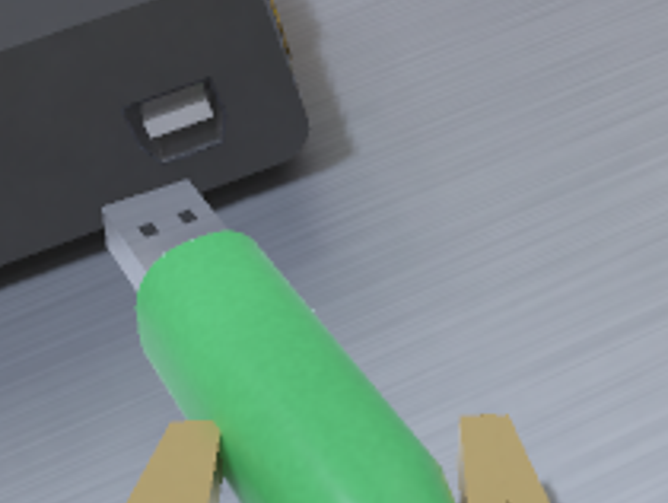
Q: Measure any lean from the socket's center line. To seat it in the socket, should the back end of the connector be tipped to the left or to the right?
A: left

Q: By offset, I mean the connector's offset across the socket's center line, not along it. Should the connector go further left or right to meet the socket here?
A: right

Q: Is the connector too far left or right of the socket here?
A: left

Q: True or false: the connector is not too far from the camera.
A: False

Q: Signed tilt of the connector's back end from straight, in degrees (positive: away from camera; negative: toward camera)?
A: -5°

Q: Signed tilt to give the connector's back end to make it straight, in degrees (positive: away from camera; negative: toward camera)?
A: +5°

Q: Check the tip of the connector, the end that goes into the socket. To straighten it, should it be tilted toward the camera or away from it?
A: Toward the camera

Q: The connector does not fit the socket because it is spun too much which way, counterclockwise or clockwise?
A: clockwise

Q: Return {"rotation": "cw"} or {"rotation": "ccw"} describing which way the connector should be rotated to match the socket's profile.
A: {"rotation": "ccw"}

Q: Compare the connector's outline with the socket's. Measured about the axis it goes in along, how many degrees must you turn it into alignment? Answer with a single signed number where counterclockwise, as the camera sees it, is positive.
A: +15 degrees
